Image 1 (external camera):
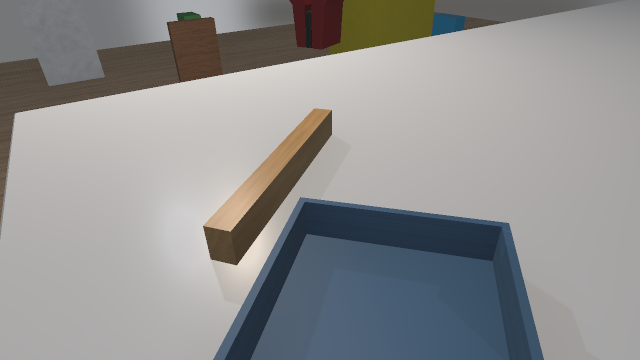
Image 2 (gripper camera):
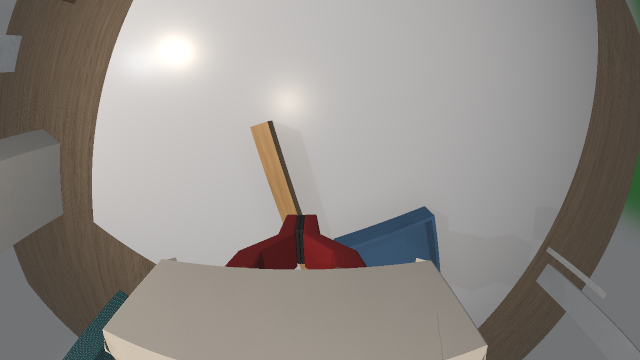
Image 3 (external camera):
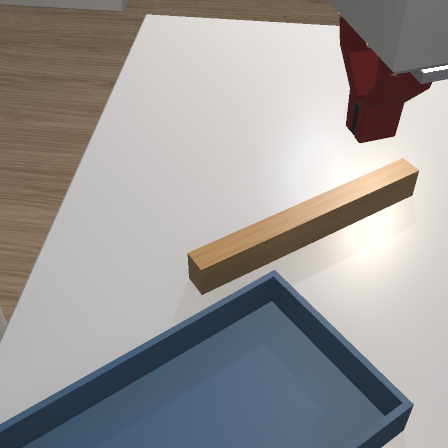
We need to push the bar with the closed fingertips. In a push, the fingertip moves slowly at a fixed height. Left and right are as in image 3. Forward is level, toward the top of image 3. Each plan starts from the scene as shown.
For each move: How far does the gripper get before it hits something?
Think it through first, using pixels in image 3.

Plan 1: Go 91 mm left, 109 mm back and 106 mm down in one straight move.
Path of the gripper's tip: (370, 130) to (215, 389)
Height above the table: 99 mm to -8 mm
After 160 mm, a finger hits the tray at (212, 367).
Answer: About 160 mm

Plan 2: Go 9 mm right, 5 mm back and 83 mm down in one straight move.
Path of the gripper's tip: (370, 130) to (366, 234)
Height above the table: 99 mm to 16 mm
Nothing is in the way.
Answer: All the way

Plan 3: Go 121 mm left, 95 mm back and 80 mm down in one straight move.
Path of the gripper's tip: (370, 130) to (163, 343)
Height above the table: 99 mm to 19 mm
After 157 mm, a finger hits the tray at (176, 325).
Answer: About 157 mm
